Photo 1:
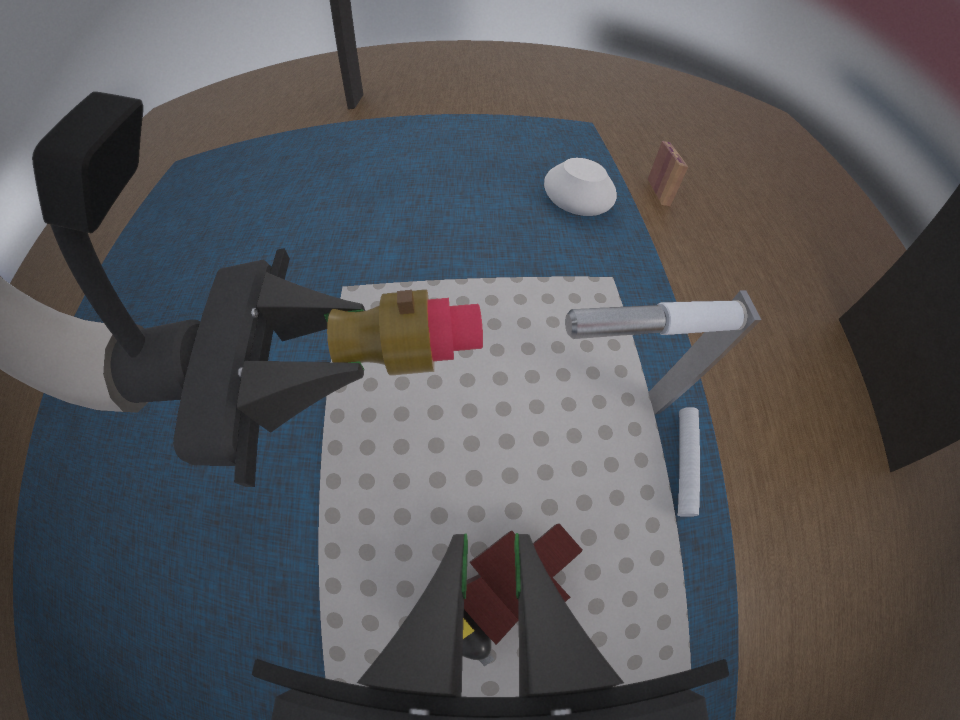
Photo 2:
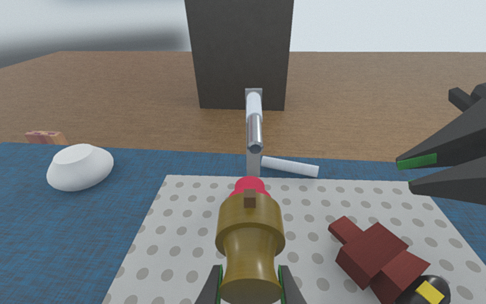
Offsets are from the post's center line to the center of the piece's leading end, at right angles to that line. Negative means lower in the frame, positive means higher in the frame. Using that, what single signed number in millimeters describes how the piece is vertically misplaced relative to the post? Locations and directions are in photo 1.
+2.2 mm
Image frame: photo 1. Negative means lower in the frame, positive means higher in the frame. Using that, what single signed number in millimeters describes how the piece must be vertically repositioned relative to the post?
-2.2 mm
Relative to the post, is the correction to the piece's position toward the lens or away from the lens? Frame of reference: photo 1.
Toward the lens
